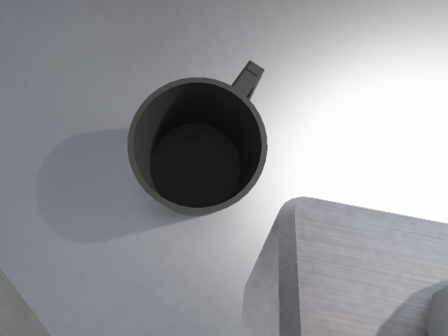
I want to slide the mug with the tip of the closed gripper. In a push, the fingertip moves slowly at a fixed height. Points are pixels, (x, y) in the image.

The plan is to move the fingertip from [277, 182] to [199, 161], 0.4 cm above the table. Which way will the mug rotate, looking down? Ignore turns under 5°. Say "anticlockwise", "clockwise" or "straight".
straight
